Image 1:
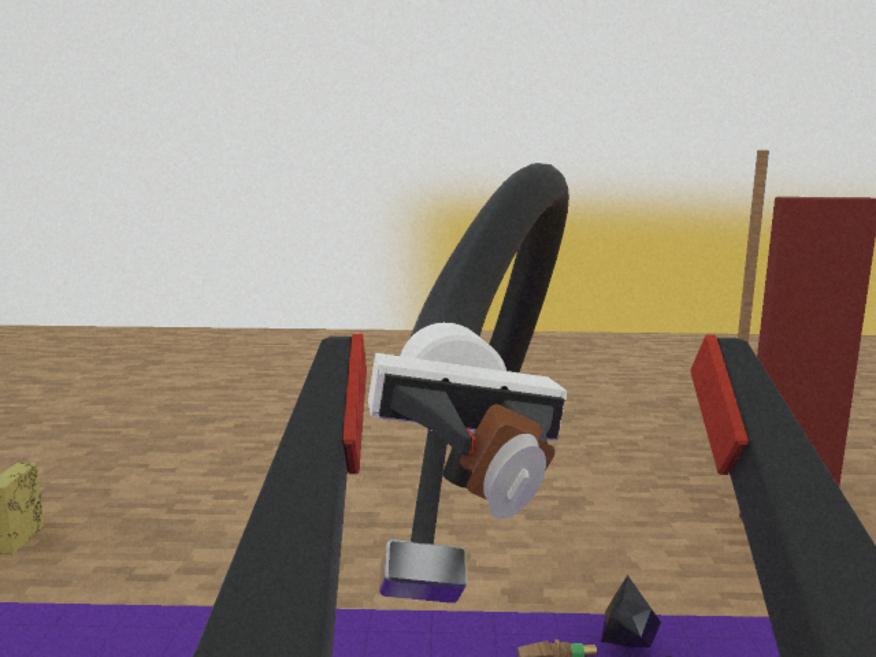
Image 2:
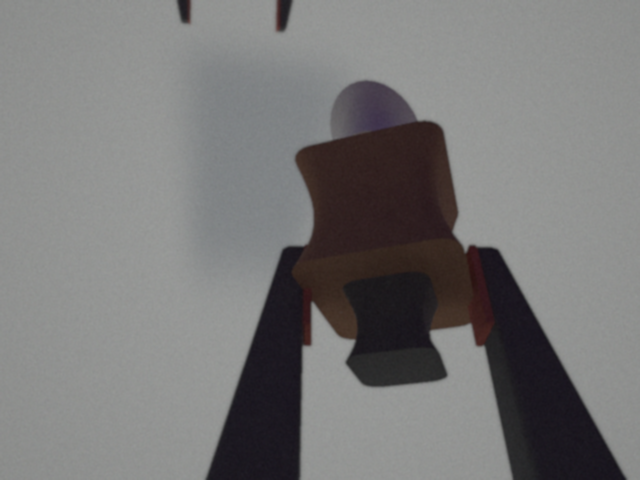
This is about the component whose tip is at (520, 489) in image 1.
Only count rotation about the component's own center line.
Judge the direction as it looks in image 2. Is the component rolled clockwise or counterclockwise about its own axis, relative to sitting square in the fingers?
Counterclockwise

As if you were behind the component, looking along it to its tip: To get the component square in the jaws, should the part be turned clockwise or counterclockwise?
Clockwise

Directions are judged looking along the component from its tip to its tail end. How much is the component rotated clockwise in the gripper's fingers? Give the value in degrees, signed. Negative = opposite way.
+18

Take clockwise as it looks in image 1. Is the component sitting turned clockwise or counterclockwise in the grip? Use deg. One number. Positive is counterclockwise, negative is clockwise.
-18
